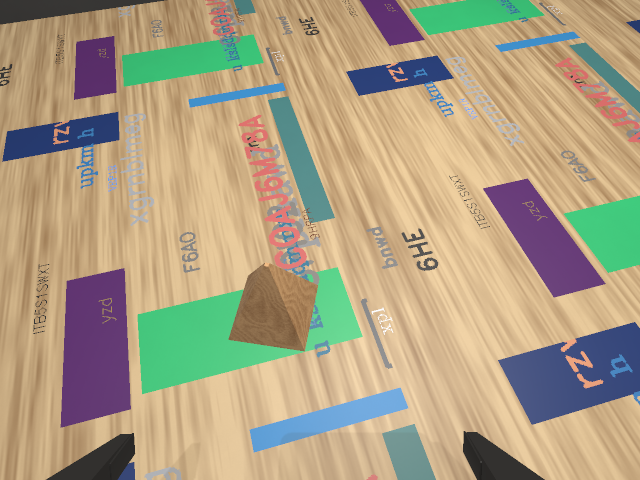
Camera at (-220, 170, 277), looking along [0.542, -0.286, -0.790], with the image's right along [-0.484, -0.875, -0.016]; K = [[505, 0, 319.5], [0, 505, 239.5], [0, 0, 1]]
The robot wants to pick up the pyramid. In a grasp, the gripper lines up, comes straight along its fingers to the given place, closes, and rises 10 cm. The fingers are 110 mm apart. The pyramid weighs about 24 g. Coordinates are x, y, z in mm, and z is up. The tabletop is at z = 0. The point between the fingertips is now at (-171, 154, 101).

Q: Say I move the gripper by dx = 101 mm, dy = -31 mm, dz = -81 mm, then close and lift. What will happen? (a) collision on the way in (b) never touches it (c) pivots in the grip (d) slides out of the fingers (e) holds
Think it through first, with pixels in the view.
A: Open fingertips: (178, 302) and (366, 300)
Their height above the table: 20 mm
Way in: clear.
The fingers overlap it by 12 mm from their tips.
Width at the pads: 31 mm
Once gripped, the pads press on it about 25° from head-on.
Weight: about 24 g
Center of mass: (272, 300)
The pads can hold that.
Answer: e

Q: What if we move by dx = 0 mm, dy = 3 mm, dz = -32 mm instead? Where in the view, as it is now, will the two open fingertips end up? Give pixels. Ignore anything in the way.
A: (153, 471) and (440, 470)

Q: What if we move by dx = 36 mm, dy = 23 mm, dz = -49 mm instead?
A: (93, 429) and (345, 427)
